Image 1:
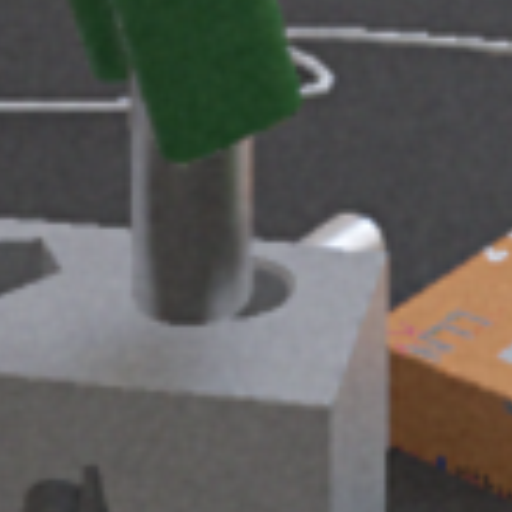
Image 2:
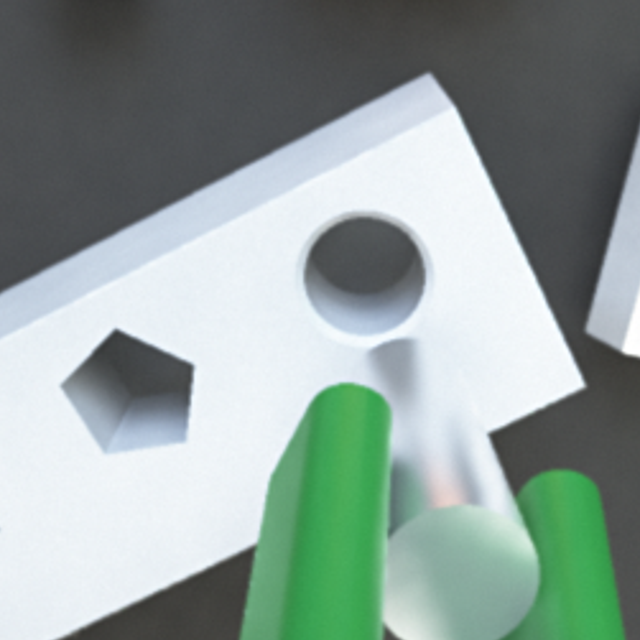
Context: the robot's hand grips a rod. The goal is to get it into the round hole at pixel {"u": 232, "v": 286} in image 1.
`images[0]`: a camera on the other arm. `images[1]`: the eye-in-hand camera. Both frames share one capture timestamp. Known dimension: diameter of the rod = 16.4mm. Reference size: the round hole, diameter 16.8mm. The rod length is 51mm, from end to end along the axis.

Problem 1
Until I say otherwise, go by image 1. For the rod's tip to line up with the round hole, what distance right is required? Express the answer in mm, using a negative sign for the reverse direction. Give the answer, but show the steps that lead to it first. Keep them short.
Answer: Tip at (191, 293), round hole at (232, 286)
Gap along the axis ≈ 7.0 mm
Pushed straight in, it lands at (193, 337)
Its miss has a component of 40.7 px left
Scale that way ≈ 6.94 px/mm
Offset = 40.7 / 6.94 = 5.9 mm
Answer: 5.9
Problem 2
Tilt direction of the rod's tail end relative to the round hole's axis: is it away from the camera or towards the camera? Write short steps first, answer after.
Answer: Tip at (191, 293)
10 mm back along its center line: (191, 230)
If it were straight, that would be at (189, 229)
The difference has a component of 1.7 px towards the camera
At about 3.37 px/mm, that's 1.7 / 3.37 = 0.5 mm
Its tail end leans asin(0.5 / 10) = 3° that way, so its tip points away from the camera
Answer: Towards
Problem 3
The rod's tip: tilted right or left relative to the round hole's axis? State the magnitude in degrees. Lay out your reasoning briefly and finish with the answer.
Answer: Tip at (191, 293)
10 mm back along its center line: (191, 230)
If it were straight, that would be at (189, 229)
The difference has a component of 1.8 px right
At about 7.3 px/mm, that's 1.8 / 7.3 = 0.2 mm
Its tail end leans asin(0.2 / 10) = 1° that way, so its tip points left
Answer: Left, 1 degree
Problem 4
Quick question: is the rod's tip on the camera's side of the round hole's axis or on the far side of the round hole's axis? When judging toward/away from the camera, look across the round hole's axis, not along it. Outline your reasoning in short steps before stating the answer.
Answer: Image 1: tip at (191, 293), round hole at (232, 286)
Image 2: tip at (405, 394), round hole at (365, 279)
Let g be the gap along the axis, d the offset away from image 1's camera, and s the offset to the right in image 1
s ≈ -5.9 mm
In image 1 it looks -0.7 mm out along the axis: 0.87 g + 0.49 d + 0.01 s = -0.7
In image 2 it looks 15.7 mm out along the axis: 0.24 g - 0.74 d - 0.63 s = 15.7
Solving: g = 7.1 mm, d = -13.9 mm
Answer: Camera's side
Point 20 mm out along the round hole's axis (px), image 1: (229, 164)
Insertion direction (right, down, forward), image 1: [-0.01, 0.96, 0.27]
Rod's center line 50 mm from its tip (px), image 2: (454, 574)
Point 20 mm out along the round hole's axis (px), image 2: (367, 320)
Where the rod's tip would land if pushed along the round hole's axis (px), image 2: (403, 378)
